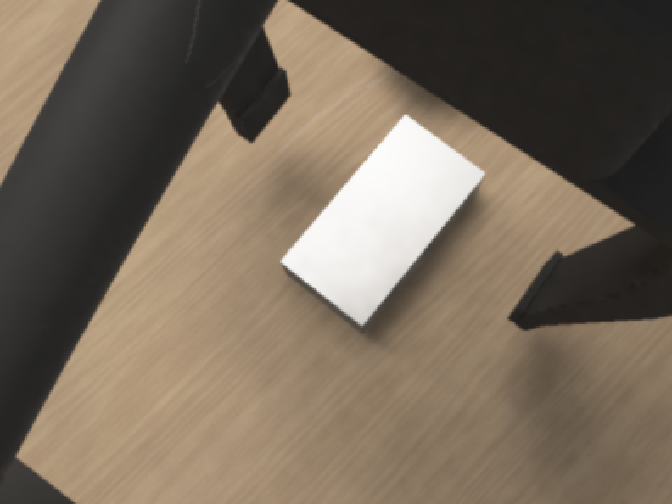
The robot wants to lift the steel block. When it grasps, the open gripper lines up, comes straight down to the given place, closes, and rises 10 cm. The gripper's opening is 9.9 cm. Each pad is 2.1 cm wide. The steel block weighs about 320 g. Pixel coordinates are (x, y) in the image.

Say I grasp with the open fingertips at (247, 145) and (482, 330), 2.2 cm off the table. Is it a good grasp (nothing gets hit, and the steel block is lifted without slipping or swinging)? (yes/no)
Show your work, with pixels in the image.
Way in: clear.
Between the pads: nothing. They close 0.4 cm short of it.
Answer: no
